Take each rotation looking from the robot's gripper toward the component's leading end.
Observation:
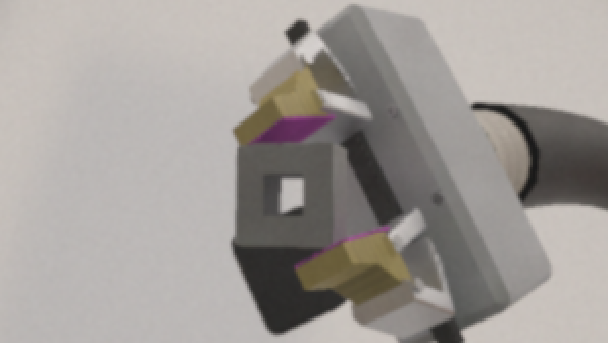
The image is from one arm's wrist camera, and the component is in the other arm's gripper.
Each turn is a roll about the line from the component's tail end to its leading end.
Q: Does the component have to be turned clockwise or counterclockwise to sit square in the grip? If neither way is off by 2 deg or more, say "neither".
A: clockwise
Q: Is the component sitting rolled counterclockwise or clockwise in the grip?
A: counterclockwise
